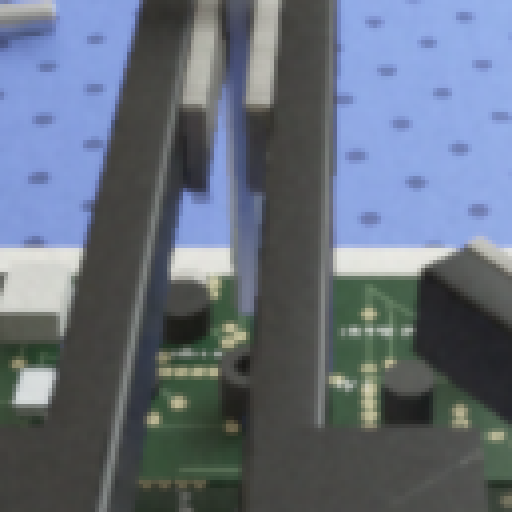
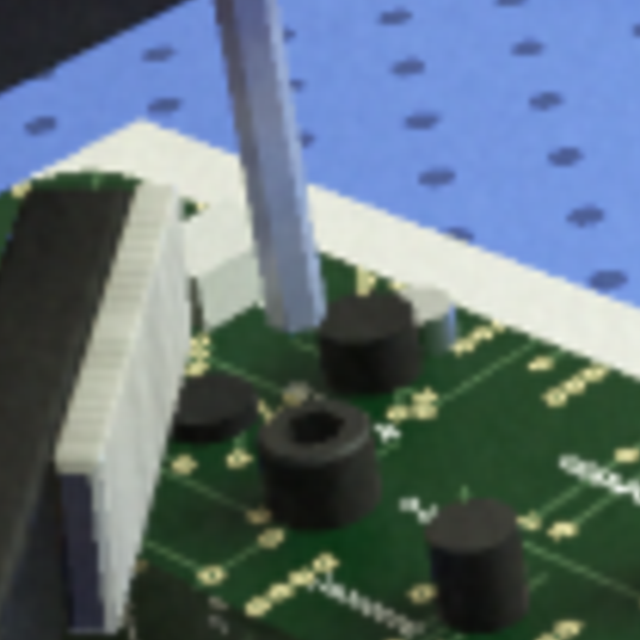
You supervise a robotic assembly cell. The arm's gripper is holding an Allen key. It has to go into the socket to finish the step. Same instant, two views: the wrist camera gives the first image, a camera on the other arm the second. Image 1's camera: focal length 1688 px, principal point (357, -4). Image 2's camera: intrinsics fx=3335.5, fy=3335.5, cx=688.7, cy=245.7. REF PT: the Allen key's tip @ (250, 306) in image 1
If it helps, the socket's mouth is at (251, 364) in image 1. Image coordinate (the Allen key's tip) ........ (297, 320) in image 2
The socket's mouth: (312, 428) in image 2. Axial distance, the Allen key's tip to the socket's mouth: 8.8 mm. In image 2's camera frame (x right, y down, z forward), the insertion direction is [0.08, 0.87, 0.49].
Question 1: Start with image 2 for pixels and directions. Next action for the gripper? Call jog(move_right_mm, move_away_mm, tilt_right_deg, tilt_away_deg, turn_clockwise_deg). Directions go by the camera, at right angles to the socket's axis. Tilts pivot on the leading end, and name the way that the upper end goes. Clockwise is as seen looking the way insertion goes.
jog(-0.2, -0.1, 0, 0, 0)
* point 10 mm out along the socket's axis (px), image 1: (249, 299)
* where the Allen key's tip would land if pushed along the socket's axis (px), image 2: (315, 427)
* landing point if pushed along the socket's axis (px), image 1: (252, 363)
